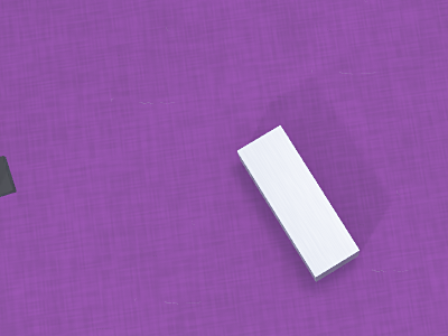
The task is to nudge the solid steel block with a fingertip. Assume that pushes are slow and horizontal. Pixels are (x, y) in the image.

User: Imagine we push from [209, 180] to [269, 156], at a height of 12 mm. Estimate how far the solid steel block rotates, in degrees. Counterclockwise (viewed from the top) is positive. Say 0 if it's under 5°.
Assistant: -20
